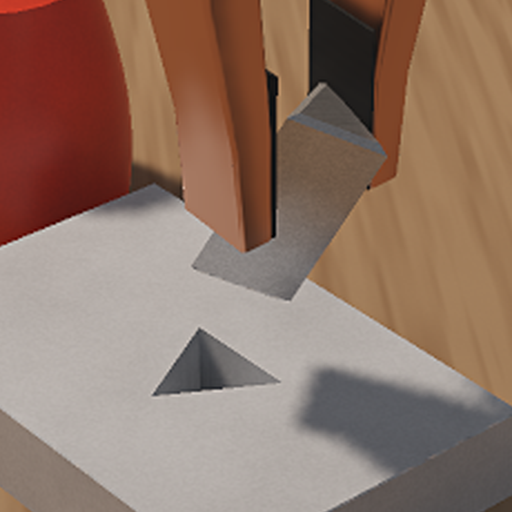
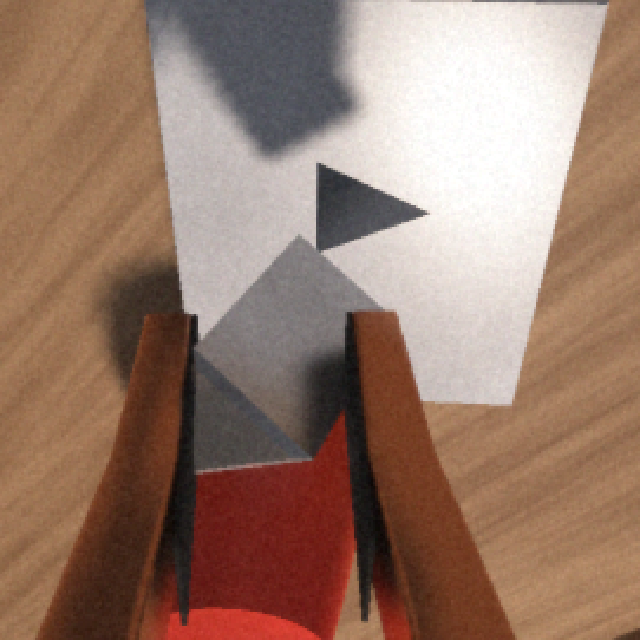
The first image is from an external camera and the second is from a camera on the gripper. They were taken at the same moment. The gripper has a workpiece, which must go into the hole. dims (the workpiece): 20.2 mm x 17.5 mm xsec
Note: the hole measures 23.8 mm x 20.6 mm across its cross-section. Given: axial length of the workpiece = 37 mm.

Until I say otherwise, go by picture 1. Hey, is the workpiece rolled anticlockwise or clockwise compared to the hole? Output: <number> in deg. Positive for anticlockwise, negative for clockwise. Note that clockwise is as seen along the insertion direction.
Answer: -1
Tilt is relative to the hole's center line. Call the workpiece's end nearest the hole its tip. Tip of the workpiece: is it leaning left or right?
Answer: Left.
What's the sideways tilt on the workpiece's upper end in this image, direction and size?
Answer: Right, 29°
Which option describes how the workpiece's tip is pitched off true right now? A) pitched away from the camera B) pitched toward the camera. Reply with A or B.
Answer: A
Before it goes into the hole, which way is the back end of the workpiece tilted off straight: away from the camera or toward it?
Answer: The back end is tilted 3° toward the camera.
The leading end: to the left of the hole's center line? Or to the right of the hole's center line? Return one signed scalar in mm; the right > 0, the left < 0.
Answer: +4.2
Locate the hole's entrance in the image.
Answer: (210, 368)
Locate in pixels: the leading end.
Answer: (233, 268)
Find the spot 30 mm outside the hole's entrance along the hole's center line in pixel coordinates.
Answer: (209, 226)
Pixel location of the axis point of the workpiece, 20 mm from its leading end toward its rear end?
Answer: (288, 185)
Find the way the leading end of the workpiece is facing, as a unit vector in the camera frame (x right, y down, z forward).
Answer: [-0.50, 0.76, 0.41]
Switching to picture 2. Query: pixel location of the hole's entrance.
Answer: (354, 210)
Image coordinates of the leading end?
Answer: (329, 295)
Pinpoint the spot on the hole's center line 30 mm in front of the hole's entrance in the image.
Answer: (355, 353)
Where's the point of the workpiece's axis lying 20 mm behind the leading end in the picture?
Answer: (279, 361)
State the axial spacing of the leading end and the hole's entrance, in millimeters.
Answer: 20.2
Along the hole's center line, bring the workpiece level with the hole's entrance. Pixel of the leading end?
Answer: (331, 204)
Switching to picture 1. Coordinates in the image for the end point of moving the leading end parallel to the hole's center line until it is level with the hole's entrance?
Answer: (234, 363)
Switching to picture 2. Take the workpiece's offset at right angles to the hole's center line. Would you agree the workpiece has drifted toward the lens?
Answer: Yes
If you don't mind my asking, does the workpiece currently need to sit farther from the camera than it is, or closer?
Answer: farther
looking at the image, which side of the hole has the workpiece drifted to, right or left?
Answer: left
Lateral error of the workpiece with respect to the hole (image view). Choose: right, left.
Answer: Left
